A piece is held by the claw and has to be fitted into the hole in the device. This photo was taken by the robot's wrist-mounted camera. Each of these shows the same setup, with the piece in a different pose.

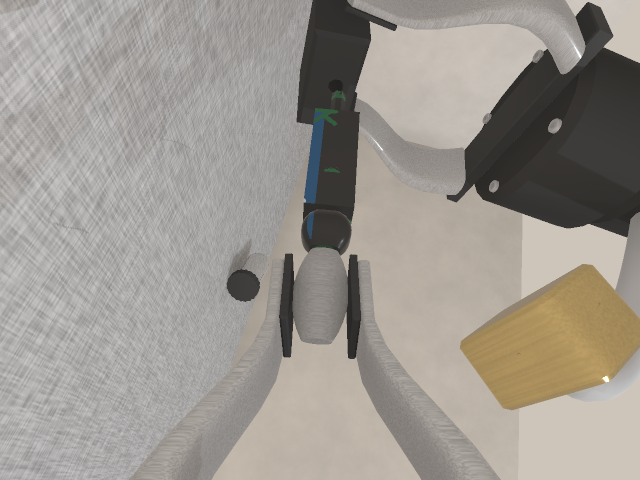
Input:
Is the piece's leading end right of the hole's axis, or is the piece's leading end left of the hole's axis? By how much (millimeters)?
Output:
0.9 mm right

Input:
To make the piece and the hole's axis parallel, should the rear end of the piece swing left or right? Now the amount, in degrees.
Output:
4° right

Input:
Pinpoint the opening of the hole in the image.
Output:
[335, 86]

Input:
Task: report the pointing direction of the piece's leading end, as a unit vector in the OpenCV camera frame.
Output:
[0.09, -0.87, 0.49]

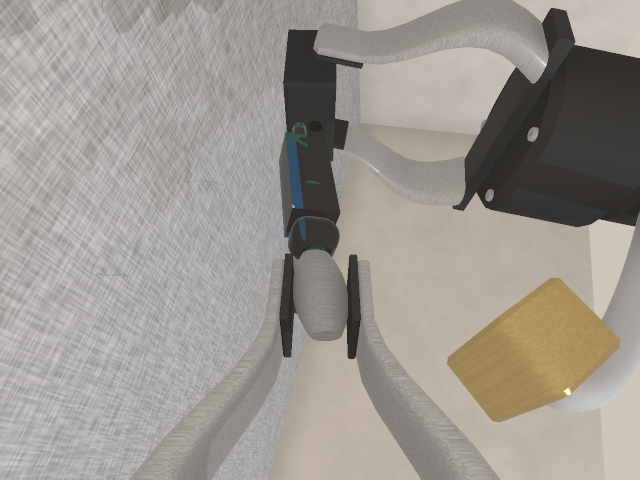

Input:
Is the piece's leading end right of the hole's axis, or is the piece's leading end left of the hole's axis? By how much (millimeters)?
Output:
5.8 mm left

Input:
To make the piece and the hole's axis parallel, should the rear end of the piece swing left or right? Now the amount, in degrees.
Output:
7° left

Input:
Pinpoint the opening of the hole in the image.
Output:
[315, 126]

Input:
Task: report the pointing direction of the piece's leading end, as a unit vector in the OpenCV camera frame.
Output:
[-0.11, -0.75, 0.65]

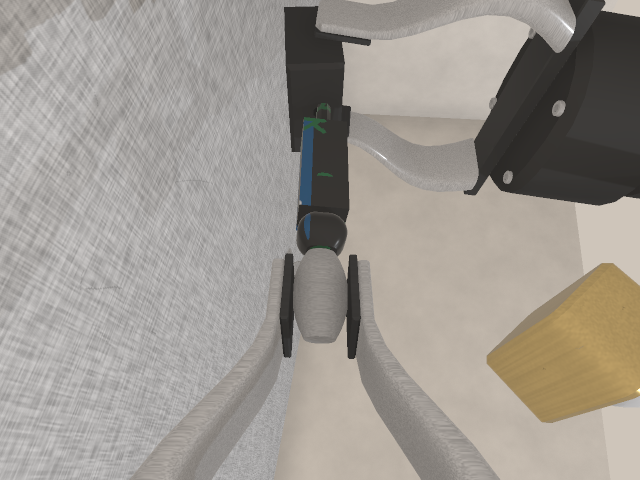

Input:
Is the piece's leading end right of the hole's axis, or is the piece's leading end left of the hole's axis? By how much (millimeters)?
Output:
1.1 mm right

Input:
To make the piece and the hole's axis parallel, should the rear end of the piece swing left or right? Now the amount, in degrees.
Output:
4° right

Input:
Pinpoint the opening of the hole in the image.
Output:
[320, 112]

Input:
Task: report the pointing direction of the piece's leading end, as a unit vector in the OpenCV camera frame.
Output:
[0.02, -0.83, 0.56]

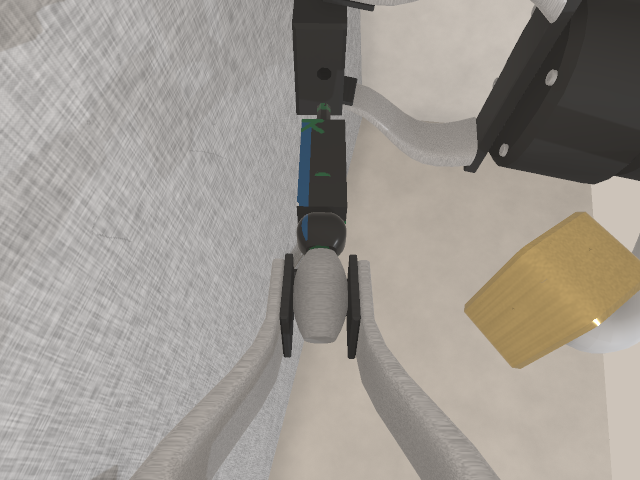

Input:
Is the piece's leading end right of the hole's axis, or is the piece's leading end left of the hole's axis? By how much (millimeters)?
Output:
0.0 mm

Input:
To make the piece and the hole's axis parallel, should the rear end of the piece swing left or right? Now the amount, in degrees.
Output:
0°

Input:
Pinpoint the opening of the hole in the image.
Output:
[324, 74]

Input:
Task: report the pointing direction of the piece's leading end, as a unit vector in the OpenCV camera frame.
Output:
[0.02, -0.83, 0.56]

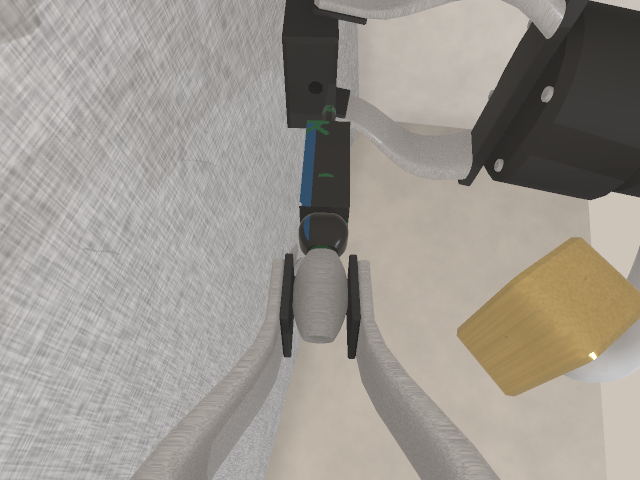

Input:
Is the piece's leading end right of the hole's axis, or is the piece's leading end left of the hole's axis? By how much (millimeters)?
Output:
5.0 mm right

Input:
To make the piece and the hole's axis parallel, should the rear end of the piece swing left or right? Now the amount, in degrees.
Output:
2° right

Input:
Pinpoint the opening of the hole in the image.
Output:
[315, 87]

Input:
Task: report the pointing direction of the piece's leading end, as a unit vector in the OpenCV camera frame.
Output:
[0.04, -0.82, 0.57]

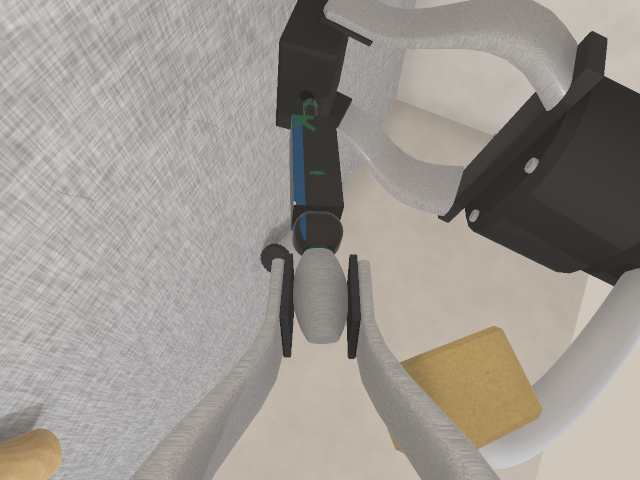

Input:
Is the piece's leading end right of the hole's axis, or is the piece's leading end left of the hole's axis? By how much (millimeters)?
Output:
1.9 mm right

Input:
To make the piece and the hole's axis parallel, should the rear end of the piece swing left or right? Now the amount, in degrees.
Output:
15° left

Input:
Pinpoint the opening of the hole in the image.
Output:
[306, 96]

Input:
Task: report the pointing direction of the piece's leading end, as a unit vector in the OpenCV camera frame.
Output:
[-0.05, -0.84, 0.54]

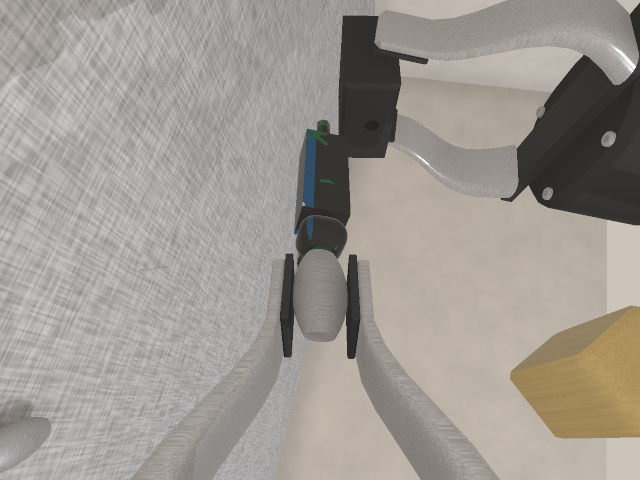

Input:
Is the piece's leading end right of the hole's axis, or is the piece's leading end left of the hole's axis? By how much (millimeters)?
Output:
17.2 mm left

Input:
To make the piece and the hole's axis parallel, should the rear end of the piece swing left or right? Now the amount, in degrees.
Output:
1° left

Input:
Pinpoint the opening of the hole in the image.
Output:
[371, 125]

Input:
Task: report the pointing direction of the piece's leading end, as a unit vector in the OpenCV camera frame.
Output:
[0.01, -0.76, 0.64]

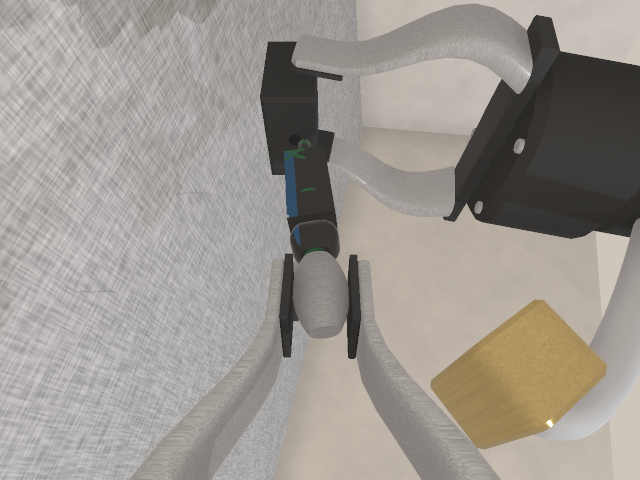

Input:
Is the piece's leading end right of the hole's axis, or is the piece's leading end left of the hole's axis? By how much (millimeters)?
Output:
3.3 mm right

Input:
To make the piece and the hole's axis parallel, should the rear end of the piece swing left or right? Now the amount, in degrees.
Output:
5° left

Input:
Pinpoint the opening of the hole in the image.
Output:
[295, 140]

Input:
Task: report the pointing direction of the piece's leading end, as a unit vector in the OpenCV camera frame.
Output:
[-0.08, -0.68, 0.73]
